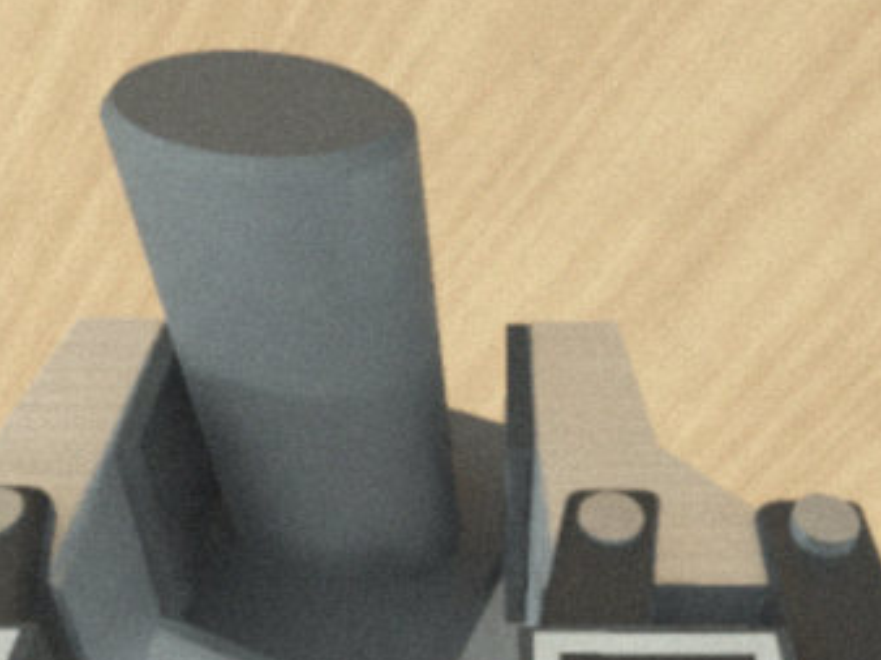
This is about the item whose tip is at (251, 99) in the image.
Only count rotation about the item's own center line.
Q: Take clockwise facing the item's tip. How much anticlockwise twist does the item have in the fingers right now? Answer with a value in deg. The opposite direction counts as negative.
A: -24

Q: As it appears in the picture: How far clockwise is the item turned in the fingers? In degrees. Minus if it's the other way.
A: +24

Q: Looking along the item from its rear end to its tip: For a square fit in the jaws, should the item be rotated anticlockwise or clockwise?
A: clockwise
